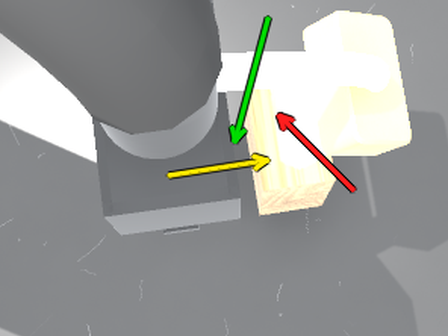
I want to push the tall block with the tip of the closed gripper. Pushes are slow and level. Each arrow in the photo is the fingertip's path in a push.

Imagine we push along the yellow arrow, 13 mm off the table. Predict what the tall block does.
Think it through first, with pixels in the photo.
The push goes from (169, 175) to (266, 160).
In the photo, it goes mostly right.
The center of mass is at (285, 147). Projected to the push's height, it's at (283, 157).
The push's line passes through the center of mass.
Pushing right, through the center of mass, slides it with almost no turn.
Answer: It slides along with almost no turn.
